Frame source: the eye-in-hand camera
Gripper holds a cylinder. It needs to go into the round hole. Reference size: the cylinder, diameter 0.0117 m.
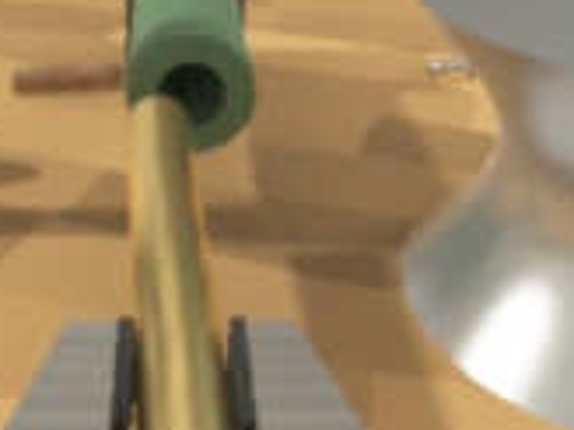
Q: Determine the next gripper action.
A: Swing the cylinder's rear end 2.7° left and 2.2° toward the camera, pivoting on its tip. Shift the cylinder 6.6 mm right. Then guide it straight in.
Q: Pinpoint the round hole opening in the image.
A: (191, 95)
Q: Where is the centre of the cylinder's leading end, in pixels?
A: (158, 124)
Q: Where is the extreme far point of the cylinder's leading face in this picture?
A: (158, 151)
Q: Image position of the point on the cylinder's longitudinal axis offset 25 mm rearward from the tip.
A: (164, 192)
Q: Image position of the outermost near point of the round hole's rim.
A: (191, 62)
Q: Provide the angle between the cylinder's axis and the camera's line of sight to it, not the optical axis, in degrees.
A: 26.8°
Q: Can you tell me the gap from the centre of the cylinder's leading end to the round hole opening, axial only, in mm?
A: 11.9 mm
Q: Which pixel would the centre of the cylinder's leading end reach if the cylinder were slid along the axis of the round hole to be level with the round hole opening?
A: (158, 99)
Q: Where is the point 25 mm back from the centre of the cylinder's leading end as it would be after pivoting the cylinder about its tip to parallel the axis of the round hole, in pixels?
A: (156, 187)
